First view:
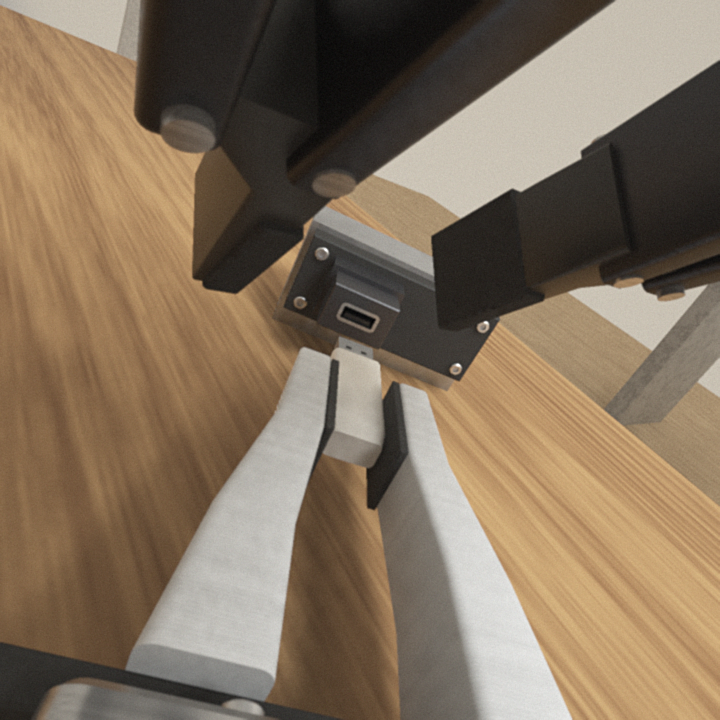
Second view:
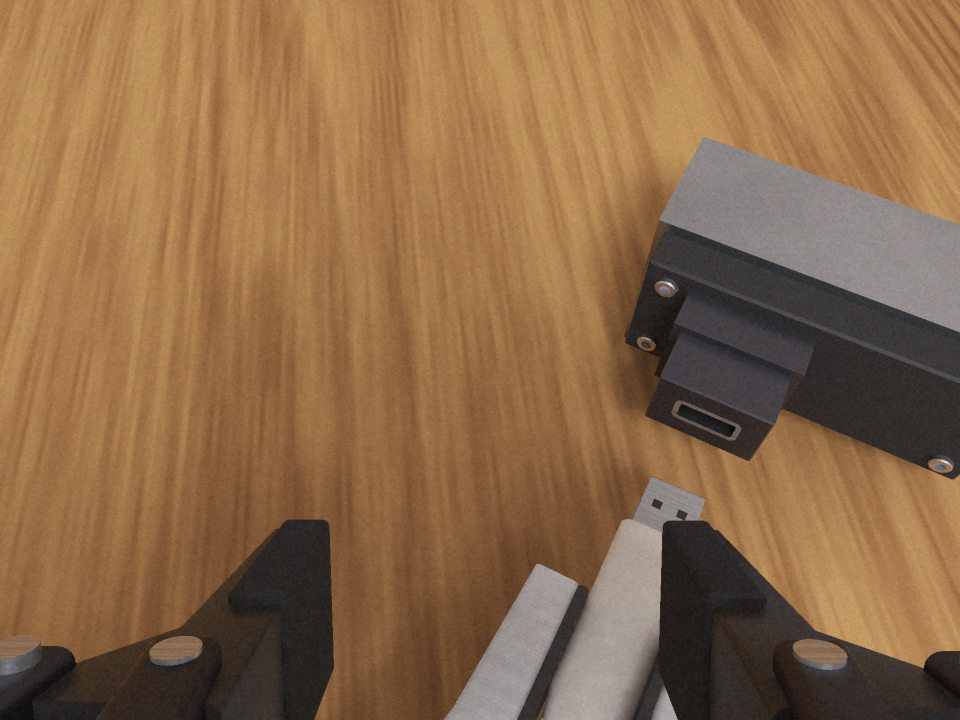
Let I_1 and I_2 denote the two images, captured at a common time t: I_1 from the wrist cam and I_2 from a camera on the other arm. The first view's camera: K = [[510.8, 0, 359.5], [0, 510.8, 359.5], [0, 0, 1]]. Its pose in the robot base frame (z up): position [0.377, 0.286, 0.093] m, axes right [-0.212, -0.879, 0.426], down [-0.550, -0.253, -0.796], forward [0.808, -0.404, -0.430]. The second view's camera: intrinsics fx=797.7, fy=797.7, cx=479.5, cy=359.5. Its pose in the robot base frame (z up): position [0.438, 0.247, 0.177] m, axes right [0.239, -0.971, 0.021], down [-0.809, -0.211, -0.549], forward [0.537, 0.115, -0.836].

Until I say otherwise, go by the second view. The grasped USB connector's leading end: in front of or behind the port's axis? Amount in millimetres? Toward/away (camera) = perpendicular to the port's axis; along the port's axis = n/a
behind, 4 mm

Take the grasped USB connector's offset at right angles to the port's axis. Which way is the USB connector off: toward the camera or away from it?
Away from the camera, 4 mm.

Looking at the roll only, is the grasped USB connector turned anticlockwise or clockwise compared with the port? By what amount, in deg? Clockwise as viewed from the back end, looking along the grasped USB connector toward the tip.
anticlockwise, 2 deg

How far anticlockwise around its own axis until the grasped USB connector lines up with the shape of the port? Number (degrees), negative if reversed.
-2

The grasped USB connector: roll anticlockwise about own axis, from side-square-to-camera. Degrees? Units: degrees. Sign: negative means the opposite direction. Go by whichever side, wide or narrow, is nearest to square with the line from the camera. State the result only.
-1
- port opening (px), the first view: (358, 317)
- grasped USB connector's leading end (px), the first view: (353, 348)
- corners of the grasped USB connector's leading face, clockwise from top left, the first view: (339, 336), (373, 348), (367, 359), (334, 347)
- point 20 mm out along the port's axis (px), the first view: (358, 342)
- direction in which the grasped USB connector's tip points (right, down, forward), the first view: [0.00, -0.48, 0.88]
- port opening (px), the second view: (705, 420)
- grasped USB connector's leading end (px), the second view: (676, 491)
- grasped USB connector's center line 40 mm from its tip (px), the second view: (604, 668)
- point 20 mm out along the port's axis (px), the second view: (674, 496)
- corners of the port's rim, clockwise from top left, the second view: (681, 403), (736, 427), (730, 437), (676, 414)
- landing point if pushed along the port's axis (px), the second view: (702, 429)
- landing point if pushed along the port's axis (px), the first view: (354, 326)
